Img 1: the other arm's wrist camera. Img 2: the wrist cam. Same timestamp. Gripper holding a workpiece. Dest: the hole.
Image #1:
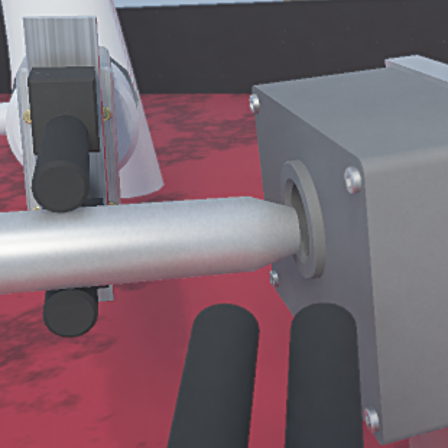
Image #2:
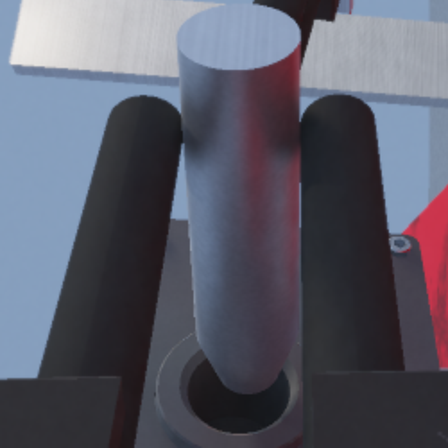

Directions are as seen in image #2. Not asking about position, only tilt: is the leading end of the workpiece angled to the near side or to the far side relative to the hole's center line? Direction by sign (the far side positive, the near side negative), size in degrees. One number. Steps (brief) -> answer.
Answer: If it were straight, the workpiece would be seen about 42° from end-on
It's seen about 39° from end-on
Its tail end leans 42 - 39 = 3° to the near side, so its leading end points to the far side
Final answer: +3

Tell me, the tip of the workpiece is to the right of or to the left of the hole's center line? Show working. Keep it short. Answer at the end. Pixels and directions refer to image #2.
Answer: Leading end at (249, 367), hole at (239, 383)
Gap along the axis ≈ 1.4 mm
Pushed straight in, it lands at (248, 373)
Its miss has a component of 7.6 px right
Scale that way ≈ 5.01 px/mm
Offset = 7.6 / 5.01 = 1.5 mm
Final answer: Right

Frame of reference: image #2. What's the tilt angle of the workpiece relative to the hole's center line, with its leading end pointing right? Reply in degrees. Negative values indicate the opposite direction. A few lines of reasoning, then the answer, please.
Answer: Leading end at (249, 367)
50 mm back along its center line: (243, 173)
If it were straight, that would be at (270, 165)
The difference has a component of 26.6 px left
At about 5.63 px/mm, that's 26.6 / 5.63 = 4.7 mm
Its tail end leans asin(4.7 / 50) = 5° that way, so its leading end points right
Final answer: +5

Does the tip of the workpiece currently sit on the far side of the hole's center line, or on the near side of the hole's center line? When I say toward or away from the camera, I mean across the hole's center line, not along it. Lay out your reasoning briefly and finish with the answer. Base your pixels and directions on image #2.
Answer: Image #2: leading end at (249, 367), hole at (239, 383)
Image #1: leading end at (294, 230), hole at (296, 220)
Let g be the gap along the axis, d the offset away from image #2's camera, and s the offset to the right in image #2
s ≈ 1.5 mm
In image #2 it looks 3.1 mm out along the axis: 0.66 g + 0.75 d = 3.1
In image #1 it looks 0.9 mm out along the axis: 0.97 g - 0.21 d + 0.09 s = 0.9
Solving: g = 1.4 mm, d = 2.9 mm
Final answer: Far side
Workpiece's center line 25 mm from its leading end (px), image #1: (201, 237)
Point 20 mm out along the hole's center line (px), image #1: (224, 234)
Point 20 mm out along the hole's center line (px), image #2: (247, 308)
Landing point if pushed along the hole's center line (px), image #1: (299, 229)
